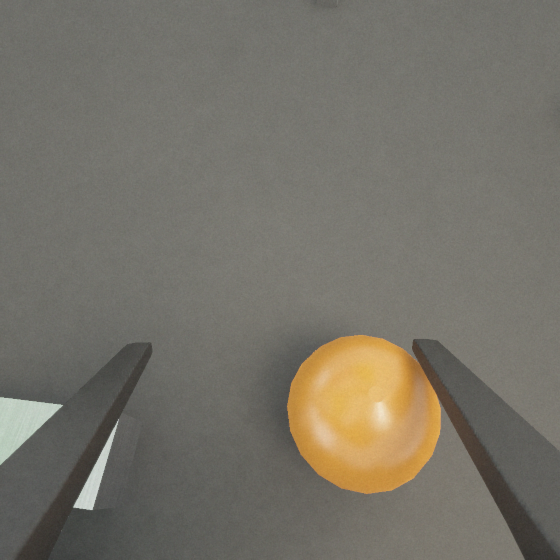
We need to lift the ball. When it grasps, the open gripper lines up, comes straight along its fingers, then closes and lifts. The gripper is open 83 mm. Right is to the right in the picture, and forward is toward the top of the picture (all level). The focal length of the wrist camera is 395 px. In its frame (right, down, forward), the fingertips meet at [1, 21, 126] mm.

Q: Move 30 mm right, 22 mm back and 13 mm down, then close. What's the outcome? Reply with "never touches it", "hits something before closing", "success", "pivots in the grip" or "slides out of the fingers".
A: success

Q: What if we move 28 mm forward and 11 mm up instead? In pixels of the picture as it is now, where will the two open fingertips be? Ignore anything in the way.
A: [154, 254] and [409, 251]

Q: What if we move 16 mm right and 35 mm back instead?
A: [191, 468] and [490, 464]

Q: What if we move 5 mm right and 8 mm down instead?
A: [174, 354] and [421, 351]
